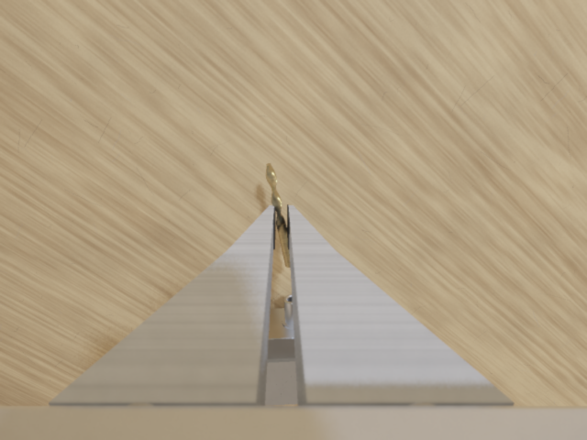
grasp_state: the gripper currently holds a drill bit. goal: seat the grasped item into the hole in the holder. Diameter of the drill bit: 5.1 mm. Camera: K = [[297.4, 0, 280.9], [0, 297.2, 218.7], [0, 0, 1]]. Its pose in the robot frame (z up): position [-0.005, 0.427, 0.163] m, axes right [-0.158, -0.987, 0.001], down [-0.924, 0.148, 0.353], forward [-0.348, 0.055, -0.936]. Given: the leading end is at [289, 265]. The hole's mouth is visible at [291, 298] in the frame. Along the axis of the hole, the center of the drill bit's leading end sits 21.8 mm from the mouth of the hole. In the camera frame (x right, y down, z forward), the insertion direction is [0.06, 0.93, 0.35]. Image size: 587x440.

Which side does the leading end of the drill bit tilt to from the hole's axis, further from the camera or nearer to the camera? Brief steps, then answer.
If it were straight, the drill bit would be seen about 60° from end-on
It's seen about 57° from end-on
Its tail end leans 60 - 57 = 3° nearer to the camera, so its leading end points further from the camera
Final answer: Further
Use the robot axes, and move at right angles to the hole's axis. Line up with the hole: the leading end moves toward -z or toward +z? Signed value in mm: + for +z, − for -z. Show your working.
Move to the right ≈ 0.1 mm, along [-0.10, -0.99, 0.00]
Move further from the camera ≈ 0.6 mm, along [0.00, 0.00, -1.00]
z: 0.1 × 0.0 + 0.6 × -1.0 = -0.6 mm
Final answer: -0.6
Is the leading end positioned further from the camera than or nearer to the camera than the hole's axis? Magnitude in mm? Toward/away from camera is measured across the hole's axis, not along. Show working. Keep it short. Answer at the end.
Leading end at [289, 265], hole at [291, 298]
Gap along the axis ≈ 21.8 mm
Pushed straight in, it lands at [291, 299]
Its miss has a component of 0.6 px nearer to the camera
Scale that way ≈ 1.06 px/mm
Offset = 0.6 / 1.06 = 0.6 mm
Final answer: Nearer, 0.6 mm
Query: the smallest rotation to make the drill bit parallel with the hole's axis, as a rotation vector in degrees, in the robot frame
[0, 3, -8]
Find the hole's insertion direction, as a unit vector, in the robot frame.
[-0.99, 0.10, 0.00]
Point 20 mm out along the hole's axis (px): [290, 268]
